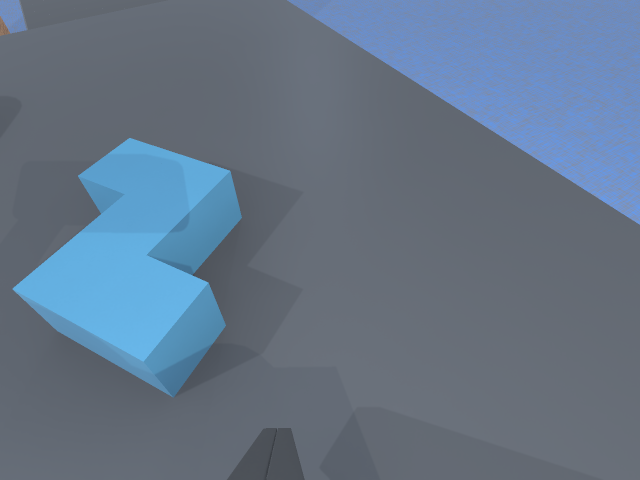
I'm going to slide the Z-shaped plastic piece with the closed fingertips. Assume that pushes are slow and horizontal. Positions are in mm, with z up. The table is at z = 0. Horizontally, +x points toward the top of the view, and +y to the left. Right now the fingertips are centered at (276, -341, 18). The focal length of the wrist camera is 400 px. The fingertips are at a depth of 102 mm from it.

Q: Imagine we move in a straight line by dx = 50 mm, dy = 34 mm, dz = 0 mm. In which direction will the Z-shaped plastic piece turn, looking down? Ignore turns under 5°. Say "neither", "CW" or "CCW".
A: neither

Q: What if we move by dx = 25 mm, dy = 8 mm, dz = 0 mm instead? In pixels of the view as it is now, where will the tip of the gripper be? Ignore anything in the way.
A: (256, 361)
